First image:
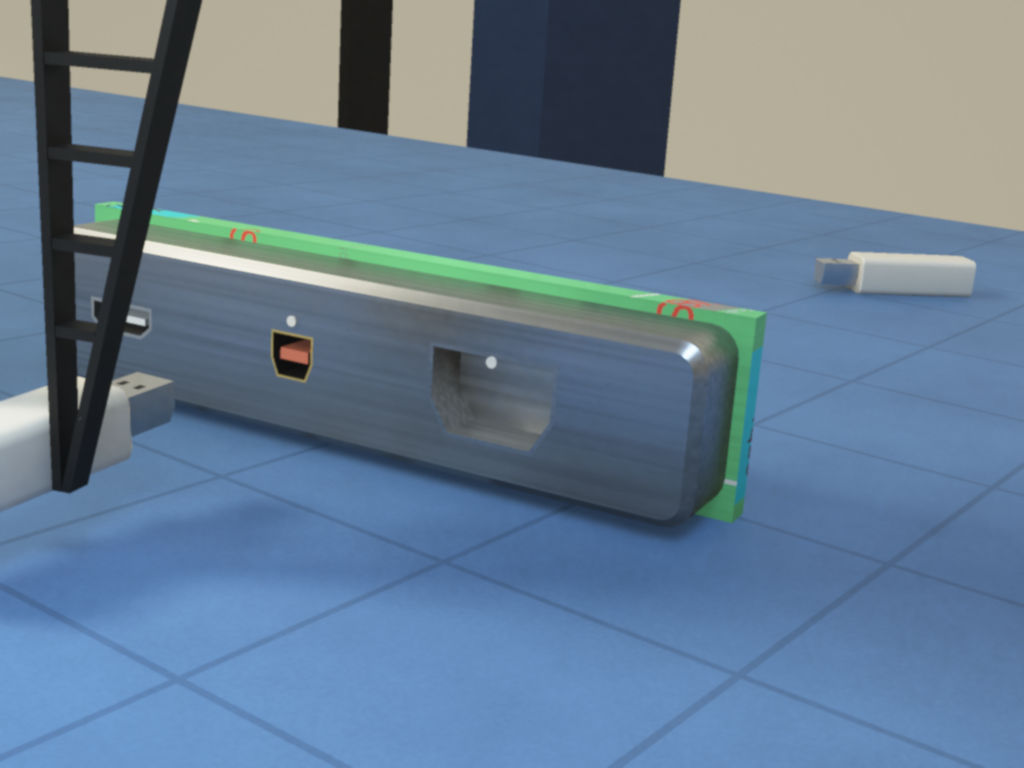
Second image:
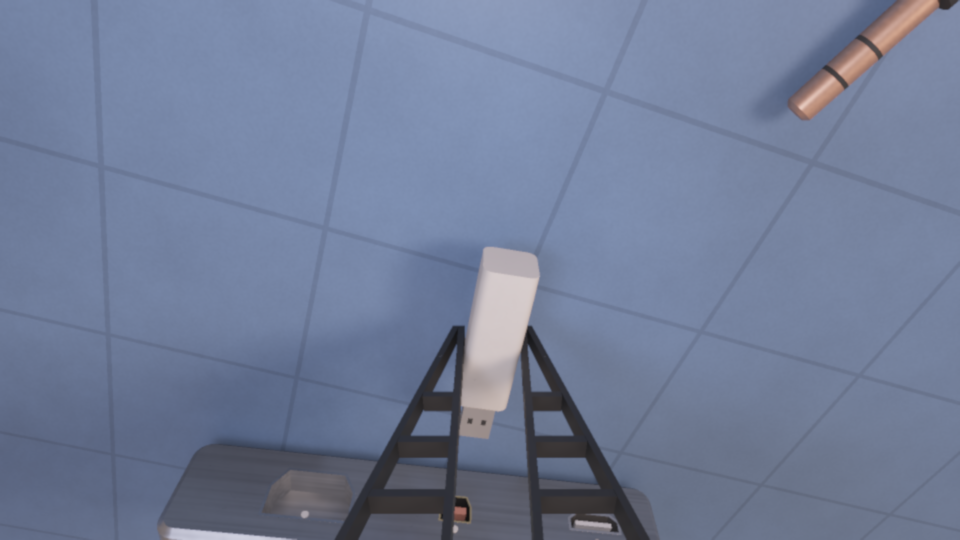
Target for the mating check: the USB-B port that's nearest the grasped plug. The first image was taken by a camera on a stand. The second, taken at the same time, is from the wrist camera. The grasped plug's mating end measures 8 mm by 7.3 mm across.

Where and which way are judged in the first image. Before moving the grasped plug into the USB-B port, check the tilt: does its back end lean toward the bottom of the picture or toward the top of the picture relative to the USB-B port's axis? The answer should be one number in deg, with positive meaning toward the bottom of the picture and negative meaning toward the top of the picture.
2.2

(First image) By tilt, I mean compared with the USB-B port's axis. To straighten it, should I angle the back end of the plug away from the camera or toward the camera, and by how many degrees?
Toward the camera, 2.3 degrees

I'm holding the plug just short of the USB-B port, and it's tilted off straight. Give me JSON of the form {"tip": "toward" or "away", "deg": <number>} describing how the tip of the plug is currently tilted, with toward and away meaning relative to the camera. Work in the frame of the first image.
{"tip": "toward", "deg": 2.3}

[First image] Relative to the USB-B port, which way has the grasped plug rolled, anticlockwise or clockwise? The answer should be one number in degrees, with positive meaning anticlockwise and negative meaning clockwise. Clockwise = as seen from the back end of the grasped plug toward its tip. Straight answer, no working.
0.0
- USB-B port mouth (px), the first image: [291, 356]
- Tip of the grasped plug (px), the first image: [157, 397]
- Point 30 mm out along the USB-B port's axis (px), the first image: [181, 391]
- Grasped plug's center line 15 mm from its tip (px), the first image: [88, 422]
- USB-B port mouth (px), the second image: [455, 508]
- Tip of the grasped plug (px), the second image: [473, 427]
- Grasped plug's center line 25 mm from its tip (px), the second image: [490, 353]
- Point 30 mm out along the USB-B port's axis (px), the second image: [469, 440]
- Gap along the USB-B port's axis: 35 mm
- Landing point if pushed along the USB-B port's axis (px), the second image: [456, 509]
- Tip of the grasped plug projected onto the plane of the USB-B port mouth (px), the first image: [290, 354]

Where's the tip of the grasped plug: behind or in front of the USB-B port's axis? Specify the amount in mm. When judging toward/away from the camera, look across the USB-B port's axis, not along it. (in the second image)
0 mm

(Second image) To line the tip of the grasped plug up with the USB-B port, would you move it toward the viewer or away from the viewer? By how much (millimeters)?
0 mm

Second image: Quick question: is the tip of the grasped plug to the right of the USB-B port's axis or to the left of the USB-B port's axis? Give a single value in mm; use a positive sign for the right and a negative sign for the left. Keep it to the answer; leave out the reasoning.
0
